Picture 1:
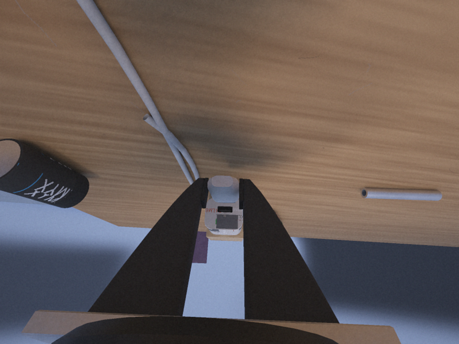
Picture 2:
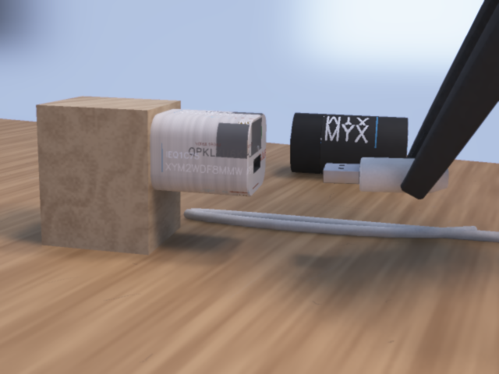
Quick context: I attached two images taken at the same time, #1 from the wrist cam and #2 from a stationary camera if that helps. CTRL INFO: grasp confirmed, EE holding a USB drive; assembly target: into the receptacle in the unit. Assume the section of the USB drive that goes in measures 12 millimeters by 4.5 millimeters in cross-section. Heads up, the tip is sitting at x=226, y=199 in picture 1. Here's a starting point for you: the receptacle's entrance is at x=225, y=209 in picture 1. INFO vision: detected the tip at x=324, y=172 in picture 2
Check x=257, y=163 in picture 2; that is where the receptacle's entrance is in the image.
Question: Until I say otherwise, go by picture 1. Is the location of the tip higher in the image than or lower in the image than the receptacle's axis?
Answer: higher

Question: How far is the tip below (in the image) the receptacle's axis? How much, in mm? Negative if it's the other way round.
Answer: -1.1

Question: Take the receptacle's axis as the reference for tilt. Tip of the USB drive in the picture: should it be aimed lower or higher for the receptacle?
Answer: lower

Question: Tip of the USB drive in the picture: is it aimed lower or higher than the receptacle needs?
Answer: higher

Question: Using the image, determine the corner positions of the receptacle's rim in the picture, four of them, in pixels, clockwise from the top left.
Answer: x=217, y=206, x=232, y=206, x=232, y=212, x=217, y=212

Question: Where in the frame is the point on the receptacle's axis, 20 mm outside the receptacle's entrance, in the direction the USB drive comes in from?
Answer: x=223, y=202

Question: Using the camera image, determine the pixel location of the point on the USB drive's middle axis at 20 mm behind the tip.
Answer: x=224, y=192

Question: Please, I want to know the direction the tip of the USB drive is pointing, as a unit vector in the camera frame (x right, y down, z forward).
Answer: [0.05, 0.38, 0.92]

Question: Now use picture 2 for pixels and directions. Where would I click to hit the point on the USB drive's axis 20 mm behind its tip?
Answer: x=384, y=174

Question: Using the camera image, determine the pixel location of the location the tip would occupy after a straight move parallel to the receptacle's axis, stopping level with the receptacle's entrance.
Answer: x=255, y=168

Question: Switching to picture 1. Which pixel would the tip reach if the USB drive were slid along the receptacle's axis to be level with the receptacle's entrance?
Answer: x=227, y=207

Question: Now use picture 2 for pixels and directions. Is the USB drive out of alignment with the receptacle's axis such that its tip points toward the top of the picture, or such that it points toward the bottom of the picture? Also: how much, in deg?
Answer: 2° down

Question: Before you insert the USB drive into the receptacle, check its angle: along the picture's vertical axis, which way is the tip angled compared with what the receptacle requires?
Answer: Down
